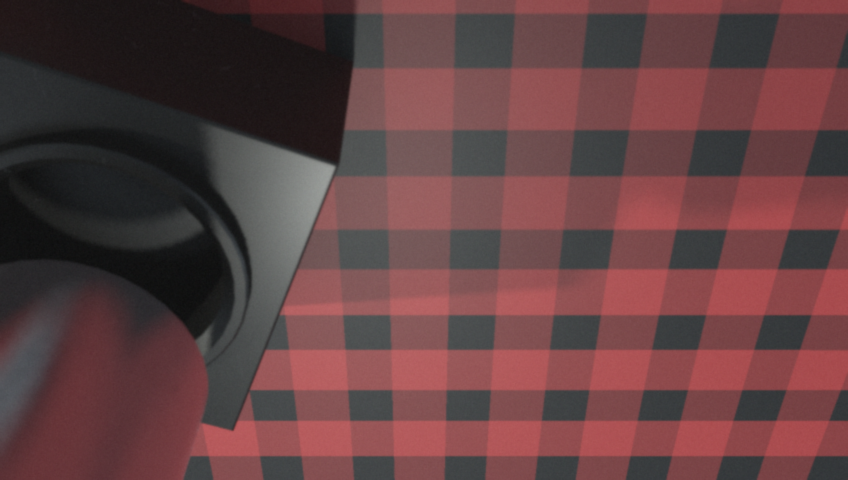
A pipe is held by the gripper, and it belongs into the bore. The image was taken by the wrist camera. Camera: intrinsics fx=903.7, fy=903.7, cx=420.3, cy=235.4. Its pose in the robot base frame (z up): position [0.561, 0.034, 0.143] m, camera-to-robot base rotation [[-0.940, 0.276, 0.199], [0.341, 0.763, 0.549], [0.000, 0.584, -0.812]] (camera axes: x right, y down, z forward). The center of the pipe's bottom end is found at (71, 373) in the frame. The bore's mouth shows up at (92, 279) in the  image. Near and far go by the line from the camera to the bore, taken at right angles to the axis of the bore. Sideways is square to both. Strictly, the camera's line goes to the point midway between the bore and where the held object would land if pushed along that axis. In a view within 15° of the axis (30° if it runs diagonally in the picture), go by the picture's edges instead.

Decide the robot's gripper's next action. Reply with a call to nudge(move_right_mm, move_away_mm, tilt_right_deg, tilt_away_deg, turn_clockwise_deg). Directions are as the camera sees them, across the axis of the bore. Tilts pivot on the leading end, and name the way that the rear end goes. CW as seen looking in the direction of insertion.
nudge(-2.7, -4.6, 3, 3, 0)
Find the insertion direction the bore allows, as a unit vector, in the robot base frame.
[0.00, 0.00, -1.00]
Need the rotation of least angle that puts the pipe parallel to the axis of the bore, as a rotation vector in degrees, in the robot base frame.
[-4, 1, 0]
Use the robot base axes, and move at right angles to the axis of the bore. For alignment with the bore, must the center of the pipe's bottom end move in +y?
no
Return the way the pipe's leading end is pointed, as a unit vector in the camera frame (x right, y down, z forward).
[0.01, -0.52, 0.85]
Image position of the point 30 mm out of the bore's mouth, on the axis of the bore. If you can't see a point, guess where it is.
(20, 432)
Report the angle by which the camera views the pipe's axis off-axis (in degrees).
45
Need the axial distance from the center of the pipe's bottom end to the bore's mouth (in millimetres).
14
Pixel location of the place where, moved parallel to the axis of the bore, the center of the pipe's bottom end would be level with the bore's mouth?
(101, 307)
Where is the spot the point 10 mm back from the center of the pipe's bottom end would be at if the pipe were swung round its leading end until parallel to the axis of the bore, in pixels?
(47, 427)
